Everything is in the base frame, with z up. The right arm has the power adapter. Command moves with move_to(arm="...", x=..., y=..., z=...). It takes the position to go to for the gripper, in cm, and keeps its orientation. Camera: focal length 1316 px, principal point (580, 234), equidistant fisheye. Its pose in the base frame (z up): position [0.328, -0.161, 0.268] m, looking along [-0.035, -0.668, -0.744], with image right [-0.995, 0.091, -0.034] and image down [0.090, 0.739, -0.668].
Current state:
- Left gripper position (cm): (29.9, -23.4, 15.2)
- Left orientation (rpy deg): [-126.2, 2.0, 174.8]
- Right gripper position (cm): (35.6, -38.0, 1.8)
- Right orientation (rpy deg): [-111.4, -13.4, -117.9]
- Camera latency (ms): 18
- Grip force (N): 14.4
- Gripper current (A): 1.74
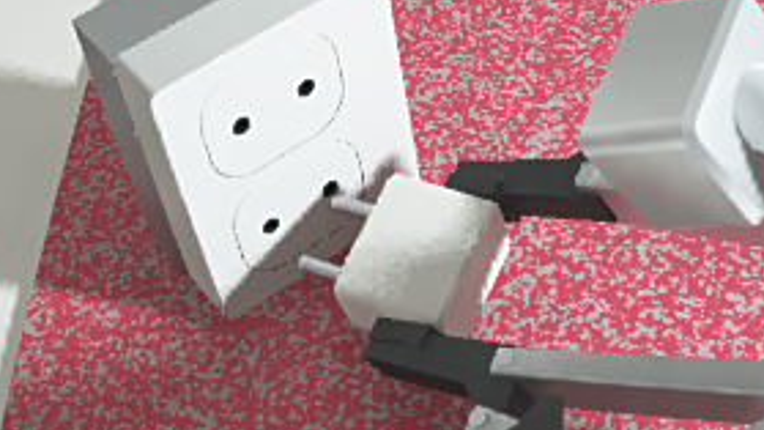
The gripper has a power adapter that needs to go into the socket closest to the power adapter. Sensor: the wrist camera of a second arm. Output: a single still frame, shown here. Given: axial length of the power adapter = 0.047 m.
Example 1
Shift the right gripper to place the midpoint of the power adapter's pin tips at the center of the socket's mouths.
move_to(arm="right", x=36.0, y=-38.4, z=2.3)
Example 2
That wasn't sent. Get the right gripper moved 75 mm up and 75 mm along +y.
move_to(arm="right", x=35.6, y=-30.5, z=9.3)
